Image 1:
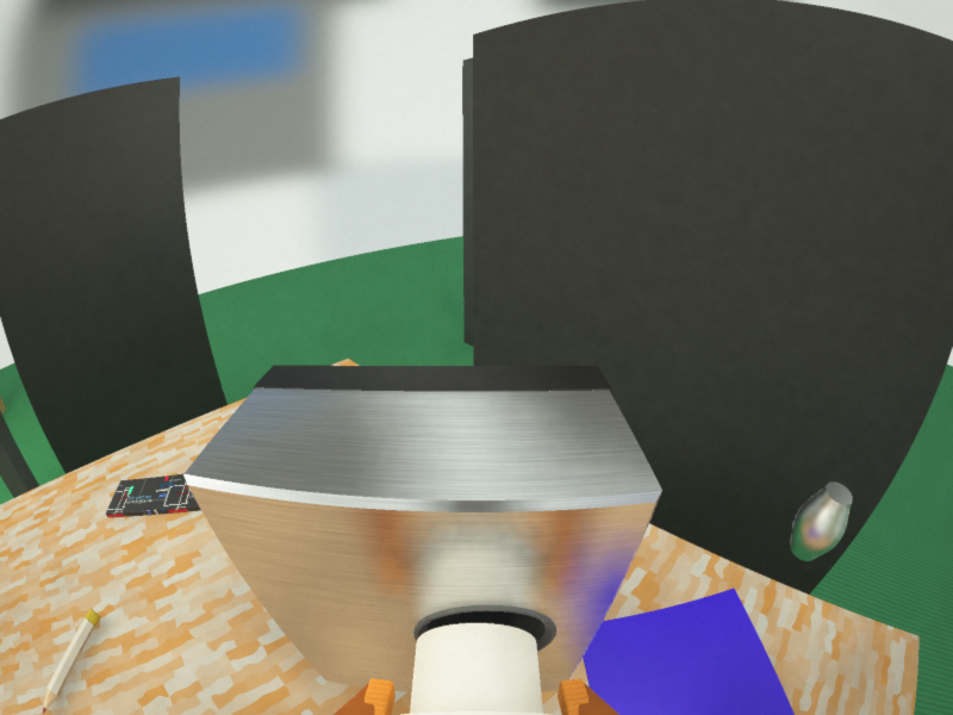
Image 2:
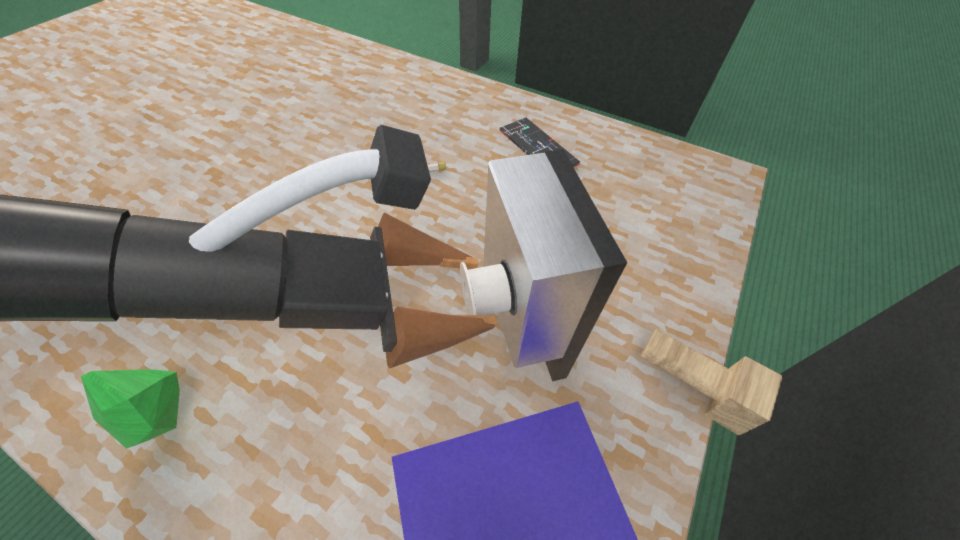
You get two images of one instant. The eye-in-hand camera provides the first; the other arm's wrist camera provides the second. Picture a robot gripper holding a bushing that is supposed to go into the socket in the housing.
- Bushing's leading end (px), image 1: (476, 647)
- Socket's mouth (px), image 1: (485, 639)
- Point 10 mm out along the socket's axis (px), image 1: (485, 667)
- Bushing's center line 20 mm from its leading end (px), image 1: (476, 702)
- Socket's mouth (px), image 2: (507, 287)
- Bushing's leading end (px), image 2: (504, 287)
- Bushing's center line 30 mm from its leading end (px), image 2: (467, 294)
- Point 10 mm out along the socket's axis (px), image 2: (495, 289)
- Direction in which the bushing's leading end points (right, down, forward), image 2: [0.97, -0.18, 0.16]
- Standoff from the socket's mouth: 1.6 mm
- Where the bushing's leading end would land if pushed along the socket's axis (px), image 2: (506, 286)
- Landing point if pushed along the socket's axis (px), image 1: (476, 643)

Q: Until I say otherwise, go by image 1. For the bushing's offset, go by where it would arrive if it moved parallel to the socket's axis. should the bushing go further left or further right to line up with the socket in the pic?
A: further right

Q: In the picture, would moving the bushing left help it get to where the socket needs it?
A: No

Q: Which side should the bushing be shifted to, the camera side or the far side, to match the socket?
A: The camera side, 2.8 mm.

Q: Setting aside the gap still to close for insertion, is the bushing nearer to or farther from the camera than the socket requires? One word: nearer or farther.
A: farther
